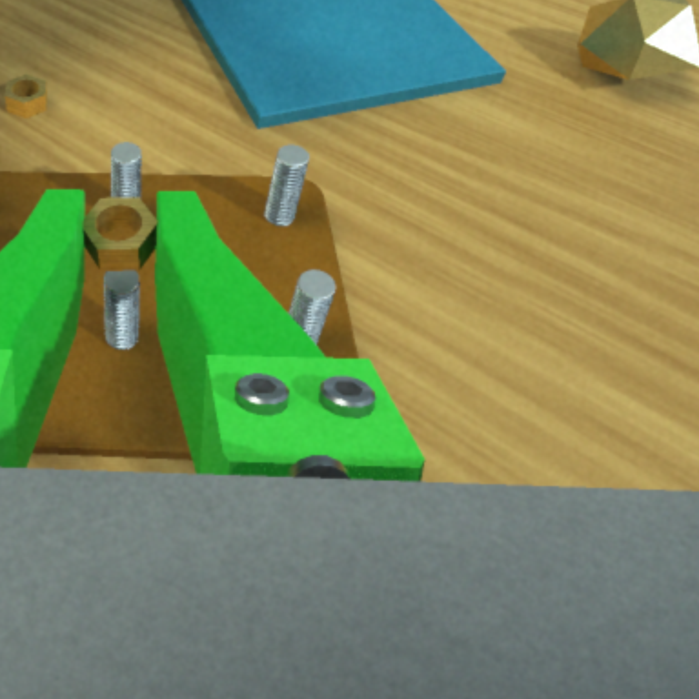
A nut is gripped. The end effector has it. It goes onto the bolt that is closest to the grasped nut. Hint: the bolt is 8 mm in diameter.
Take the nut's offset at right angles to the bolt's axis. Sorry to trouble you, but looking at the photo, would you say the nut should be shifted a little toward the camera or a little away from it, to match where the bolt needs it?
away
